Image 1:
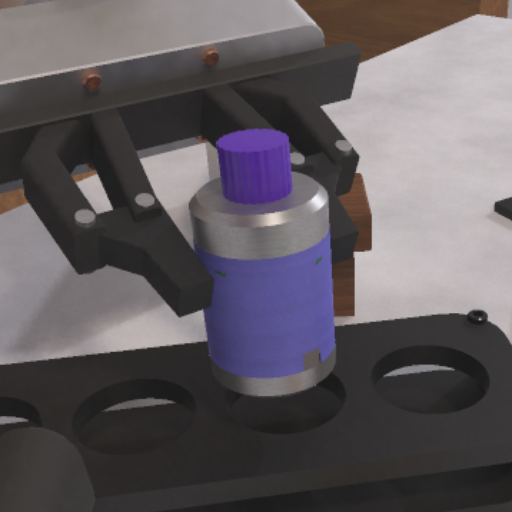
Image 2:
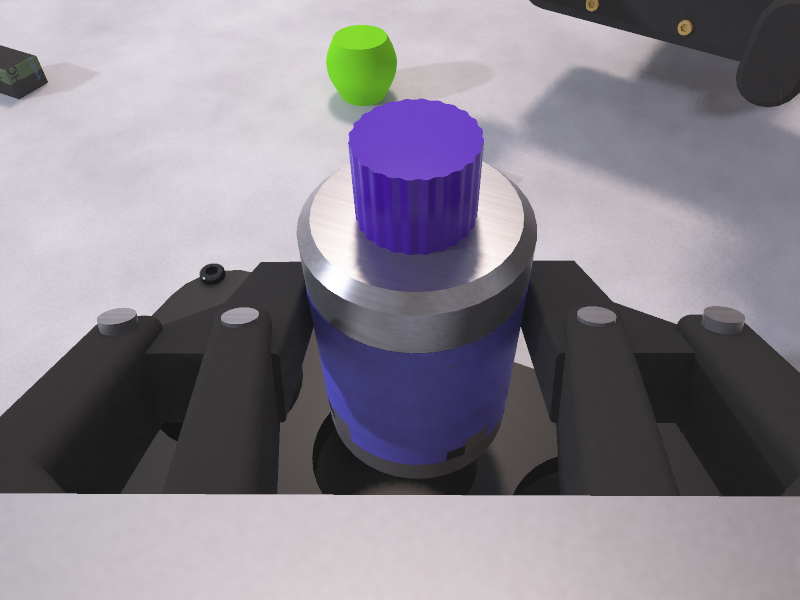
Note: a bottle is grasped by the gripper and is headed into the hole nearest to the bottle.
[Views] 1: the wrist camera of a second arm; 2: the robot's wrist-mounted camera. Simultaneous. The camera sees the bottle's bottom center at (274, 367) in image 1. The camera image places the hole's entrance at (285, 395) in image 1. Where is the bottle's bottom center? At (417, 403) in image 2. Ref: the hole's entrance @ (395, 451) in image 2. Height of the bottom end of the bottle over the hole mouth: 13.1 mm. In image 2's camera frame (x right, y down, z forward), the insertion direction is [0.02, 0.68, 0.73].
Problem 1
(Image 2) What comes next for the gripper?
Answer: Tilt the bottle's upper end 3° to the far side, pivoting on its bottom. Move the bottle 4 mm left and 3 mm to the near side. Then guide it straight in.
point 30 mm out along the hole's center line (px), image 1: (279, 302)
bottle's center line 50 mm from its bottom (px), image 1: (257, 186)
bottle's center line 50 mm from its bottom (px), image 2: (416, 205)
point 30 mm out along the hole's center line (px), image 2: (391, 360)
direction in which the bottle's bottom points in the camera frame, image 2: [0.02, 0.65, 0.76]
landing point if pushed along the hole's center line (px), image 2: (417, 438)
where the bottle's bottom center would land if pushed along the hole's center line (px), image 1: (277, 406)
